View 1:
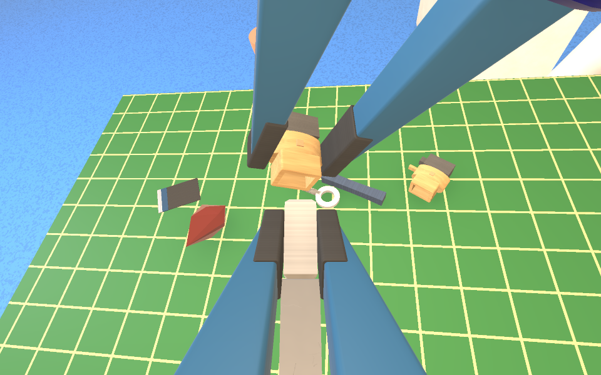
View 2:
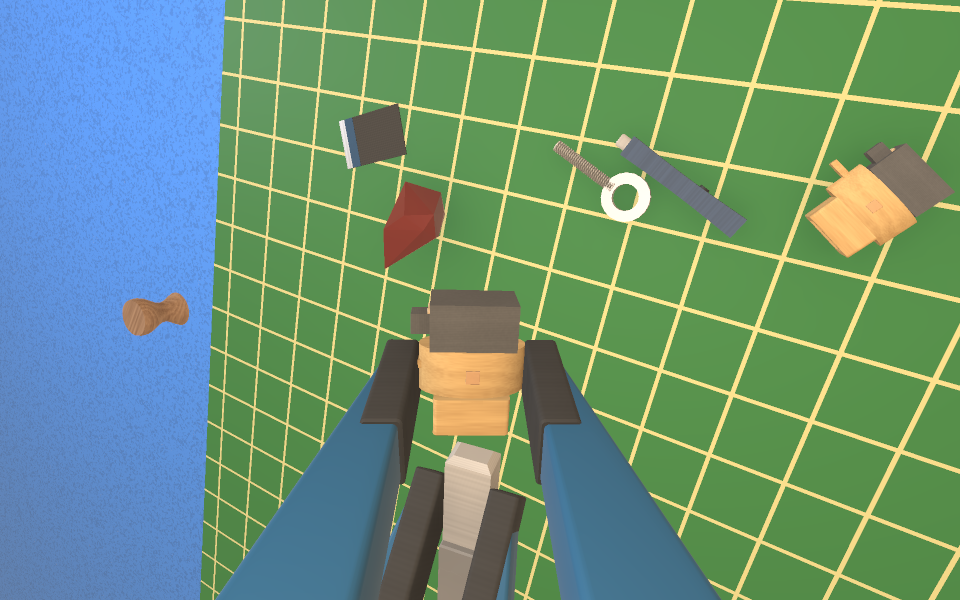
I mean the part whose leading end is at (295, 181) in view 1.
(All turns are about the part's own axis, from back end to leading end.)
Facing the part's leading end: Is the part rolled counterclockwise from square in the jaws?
no
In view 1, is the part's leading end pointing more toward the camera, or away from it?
toward
